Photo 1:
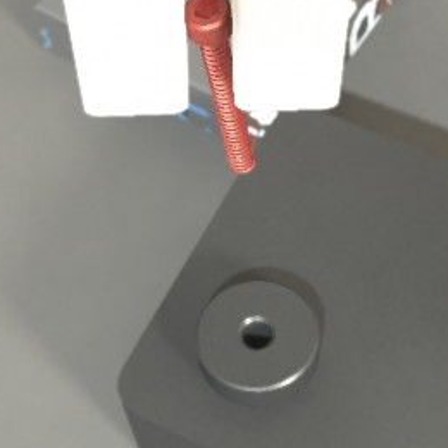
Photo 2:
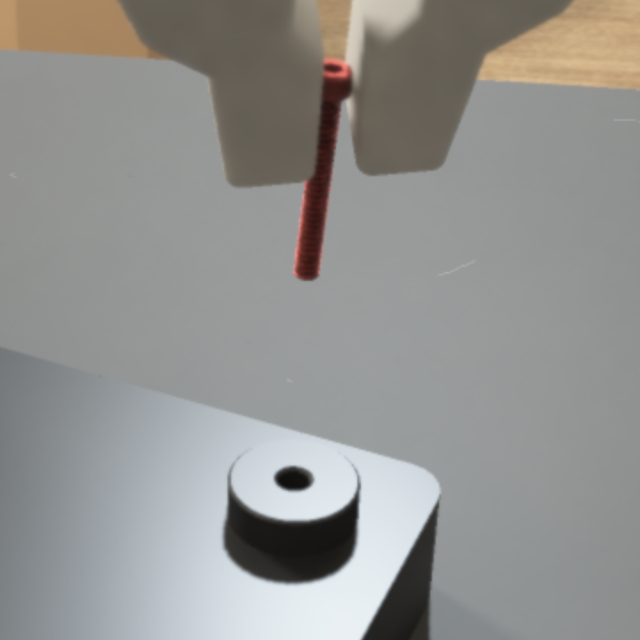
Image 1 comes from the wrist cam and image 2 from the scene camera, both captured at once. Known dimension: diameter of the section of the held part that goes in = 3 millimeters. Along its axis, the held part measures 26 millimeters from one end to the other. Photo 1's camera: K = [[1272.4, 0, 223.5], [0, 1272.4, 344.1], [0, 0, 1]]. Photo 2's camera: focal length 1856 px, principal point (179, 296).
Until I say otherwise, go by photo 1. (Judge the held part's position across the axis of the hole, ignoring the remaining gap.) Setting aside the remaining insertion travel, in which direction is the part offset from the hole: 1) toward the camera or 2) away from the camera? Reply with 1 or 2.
2
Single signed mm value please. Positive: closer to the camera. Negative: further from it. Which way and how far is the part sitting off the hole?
-5
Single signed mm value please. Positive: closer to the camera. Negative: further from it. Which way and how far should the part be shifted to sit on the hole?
5
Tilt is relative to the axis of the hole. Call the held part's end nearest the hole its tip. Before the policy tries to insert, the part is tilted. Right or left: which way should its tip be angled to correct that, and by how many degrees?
Left, 4 degrees
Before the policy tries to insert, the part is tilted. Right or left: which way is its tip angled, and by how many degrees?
Right, 4 degrees
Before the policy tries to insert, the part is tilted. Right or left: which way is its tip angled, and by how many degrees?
Right, 4 degrees
